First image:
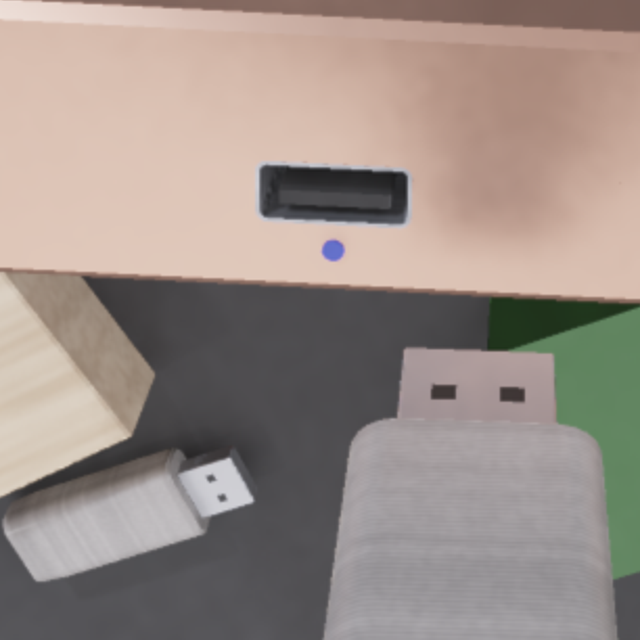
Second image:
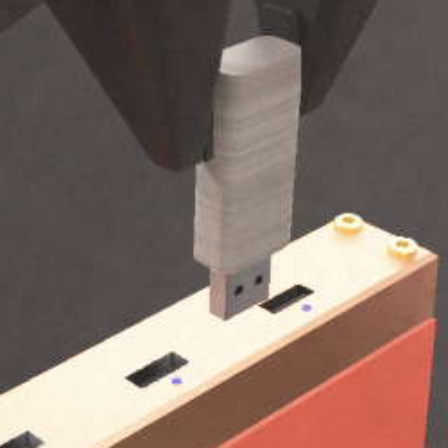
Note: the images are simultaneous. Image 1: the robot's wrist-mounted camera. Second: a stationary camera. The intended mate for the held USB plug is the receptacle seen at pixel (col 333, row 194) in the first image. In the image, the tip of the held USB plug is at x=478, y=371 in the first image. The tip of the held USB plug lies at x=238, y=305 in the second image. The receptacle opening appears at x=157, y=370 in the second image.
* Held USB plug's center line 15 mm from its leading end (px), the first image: x=474, y=499
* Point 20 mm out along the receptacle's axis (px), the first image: x=301, y=323
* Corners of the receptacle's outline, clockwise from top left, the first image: x=258, y=163, x=408, y=171, x=407, y=225, x=259, y=217
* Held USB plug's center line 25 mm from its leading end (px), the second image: x=245, y=187
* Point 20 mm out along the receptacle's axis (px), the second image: x=154, y=280
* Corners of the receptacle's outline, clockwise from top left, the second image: x=123, y=378, x=172, y=351, x=190, y=362, x=142, y=389
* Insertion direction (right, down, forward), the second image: [0.05, 0.83, 0.56]
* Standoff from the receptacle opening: 12.5 mm
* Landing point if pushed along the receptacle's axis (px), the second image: x=238, y=360
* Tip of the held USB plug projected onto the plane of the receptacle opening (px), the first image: x=482, y=289
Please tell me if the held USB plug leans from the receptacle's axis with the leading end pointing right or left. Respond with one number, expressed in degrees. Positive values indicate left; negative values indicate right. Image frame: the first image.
1
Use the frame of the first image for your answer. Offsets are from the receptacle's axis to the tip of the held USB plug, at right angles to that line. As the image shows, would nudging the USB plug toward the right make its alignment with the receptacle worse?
Yes
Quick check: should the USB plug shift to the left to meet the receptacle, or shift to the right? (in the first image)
It should shift to the left.
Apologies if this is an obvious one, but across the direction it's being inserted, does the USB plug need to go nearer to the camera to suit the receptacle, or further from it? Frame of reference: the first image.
nearer
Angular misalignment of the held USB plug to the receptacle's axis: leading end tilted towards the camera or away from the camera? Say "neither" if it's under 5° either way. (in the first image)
neither
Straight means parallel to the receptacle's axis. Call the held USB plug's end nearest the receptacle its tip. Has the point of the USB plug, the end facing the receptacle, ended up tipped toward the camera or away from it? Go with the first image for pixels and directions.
Toward the camera
